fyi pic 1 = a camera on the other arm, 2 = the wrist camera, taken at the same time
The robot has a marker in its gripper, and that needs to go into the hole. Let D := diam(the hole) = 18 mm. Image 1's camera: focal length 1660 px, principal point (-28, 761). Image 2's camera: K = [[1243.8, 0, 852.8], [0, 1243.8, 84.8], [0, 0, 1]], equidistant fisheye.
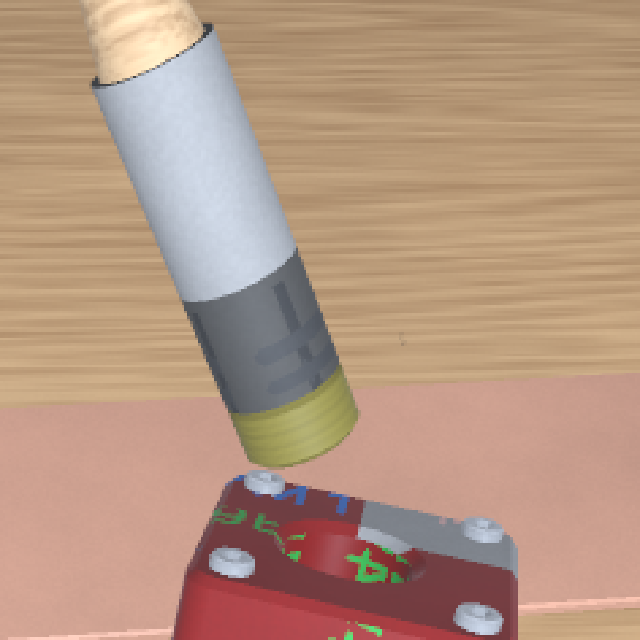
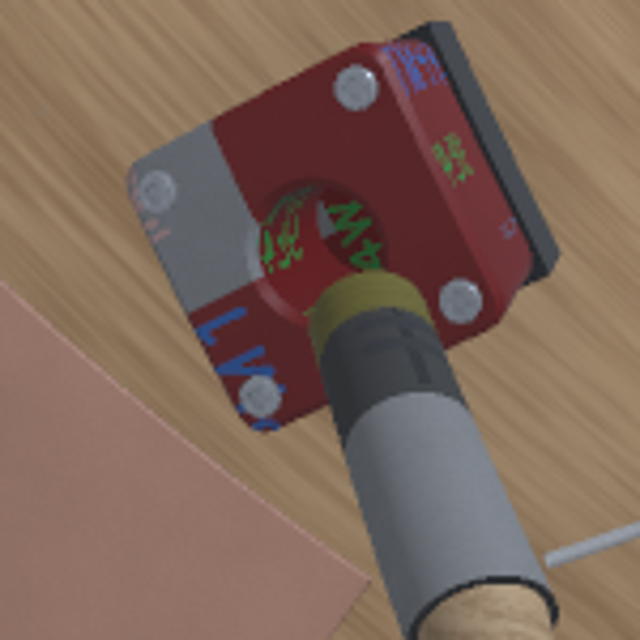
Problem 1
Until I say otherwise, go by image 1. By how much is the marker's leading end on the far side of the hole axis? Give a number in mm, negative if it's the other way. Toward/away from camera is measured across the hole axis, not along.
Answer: -8
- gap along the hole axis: 16 mm
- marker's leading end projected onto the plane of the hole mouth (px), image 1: (276, 555)
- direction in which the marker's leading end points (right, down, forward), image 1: [0.44, 0.76, 0.48]
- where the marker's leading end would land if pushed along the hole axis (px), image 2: (394, 290)
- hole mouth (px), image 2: (316, 253)

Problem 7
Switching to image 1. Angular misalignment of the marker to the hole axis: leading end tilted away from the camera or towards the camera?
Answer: away

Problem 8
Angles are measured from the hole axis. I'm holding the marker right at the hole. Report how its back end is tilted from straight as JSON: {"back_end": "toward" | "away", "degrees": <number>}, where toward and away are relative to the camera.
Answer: {"back_end": "toward", "degrees": 12}
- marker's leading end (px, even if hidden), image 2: (366, 317)
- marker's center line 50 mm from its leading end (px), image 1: (154, 63)
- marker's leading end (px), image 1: (304, 440)
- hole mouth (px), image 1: (349, 550)
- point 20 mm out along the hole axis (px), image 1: (387, 408)
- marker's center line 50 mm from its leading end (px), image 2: (480, 623)
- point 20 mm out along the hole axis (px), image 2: (271, 283)
